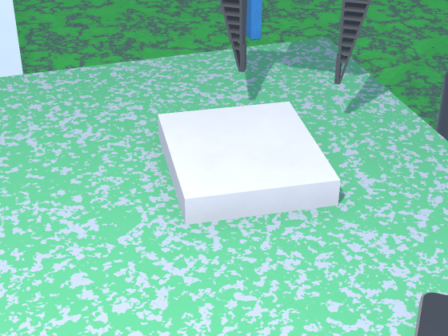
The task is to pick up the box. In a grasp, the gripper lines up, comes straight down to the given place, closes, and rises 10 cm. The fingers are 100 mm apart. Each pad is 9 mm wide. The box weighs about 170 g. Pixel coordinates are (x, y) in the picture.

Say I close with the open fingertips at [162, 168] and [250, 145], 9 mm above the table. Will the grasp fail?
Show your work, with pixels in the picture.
Way in: a finger hits the box at [252, 131].
Answer: Yes.
